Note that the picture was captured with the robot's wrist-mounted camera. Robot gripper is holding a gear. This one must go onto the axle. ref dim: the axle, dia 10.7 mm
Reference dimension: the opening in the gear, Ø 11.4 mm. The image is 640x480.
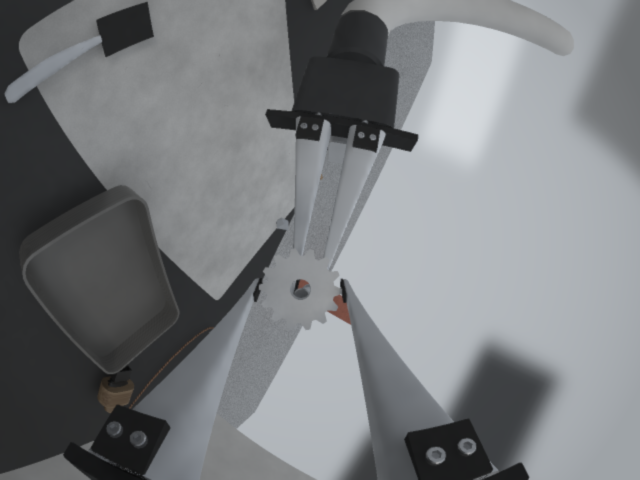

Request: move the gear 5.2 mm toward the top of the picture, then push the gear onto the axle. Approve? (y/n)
No. That move goes the wrong way. Tilt the gear's back end 6 deg to the left, pivoting on its leading end. Move the gear 5.2 mm toward the bottom of the picture. Then push it straight on.
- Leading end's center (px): [300, 288]
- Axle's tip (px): [301, 296]
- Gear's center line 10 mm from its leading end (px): [300, 289]
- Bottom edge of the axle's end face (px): [301, 304]
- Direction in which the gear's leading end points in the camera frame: [-0.06, 0.14, 0.99]
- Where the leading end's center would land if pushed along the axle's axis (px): [301, 288]
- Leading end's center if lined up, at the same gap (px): [301, 297]
